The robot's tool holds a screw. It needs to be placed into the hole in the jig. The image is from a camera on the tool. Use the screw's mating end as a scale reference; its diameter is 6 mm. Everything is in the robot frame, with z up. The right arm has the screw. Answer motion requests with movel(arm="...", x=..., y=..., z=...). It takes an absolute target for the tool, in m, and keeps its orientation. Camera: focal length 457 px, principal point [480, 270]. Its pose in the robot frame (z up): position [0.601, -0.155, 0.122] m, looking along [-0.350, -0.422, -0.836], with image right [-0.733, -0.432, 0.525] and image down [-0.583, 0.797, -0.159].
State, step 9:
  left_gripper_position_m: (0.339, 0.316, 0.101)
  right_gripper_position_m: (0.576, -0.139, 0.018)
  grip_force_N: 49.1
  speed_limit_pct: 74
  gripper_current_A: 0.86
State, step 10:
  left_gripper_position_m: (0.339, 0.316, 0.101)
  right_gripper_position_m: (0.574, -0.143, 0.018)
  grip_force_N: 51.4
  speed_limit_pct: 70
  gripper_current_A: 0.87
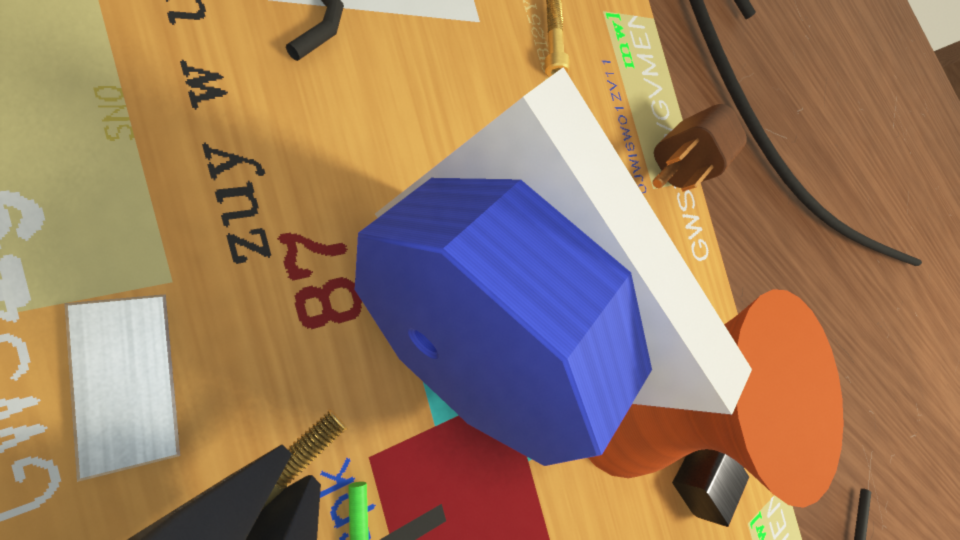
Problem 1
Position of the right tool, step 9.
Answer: (0.576, -0.139, 0.018)

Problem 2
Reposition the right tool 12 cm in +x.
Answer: movel(arm="right", x=0.694, y=-0.143, z=0.018)

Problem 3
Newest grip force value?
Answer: 51.4 N

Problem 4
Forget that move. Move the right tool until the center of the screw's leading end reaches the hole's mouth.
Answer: movel(arm="right", x=0.567, y=-0.165, z=0.022)
